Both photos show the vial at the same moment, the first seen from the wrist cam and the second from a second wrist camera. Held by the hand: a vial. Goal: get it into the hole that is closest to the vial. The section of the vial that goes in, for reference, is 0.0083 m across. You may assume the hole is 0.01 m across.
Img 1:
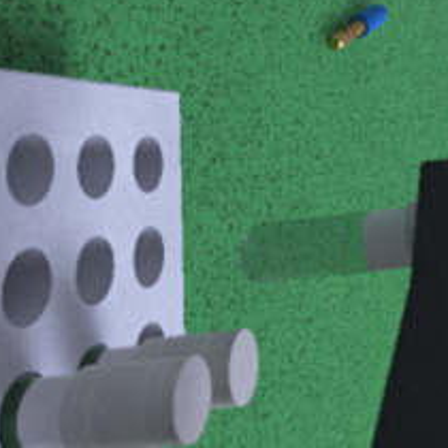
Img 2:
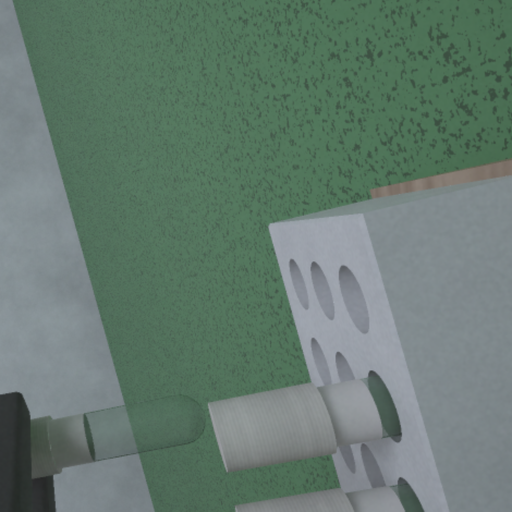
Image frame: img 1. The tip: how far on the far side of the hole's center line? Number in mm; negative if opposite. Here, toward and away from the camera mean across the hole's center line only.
-0.7

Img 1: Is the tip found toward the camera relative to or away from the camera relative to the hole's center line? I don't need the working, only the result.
Toward

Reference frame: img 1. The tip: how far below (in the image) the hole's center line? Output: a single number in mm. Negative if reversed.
+0.3
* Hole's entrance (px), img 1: (95, 270)
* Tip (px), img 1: (240, 255)
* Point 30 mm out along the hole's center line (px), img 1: (282, 249)
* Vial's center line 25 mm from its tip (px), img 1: (403, 237)
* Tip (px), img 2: (204, 414)
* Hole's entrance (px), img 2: (348, 381)
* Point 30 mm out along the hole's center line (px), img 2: (167, 417)
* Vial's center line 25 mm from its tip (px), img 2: (63, 442)
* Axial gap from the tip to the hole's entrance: 23.8 mm
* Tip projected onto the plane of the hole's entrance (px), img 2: (349, 386)
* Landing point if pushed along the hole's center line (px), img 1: (93, 272)

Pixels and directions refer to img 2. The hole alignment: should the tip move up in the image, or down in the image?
Up

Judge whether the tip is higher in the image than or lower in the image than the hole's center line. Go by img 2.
Lower
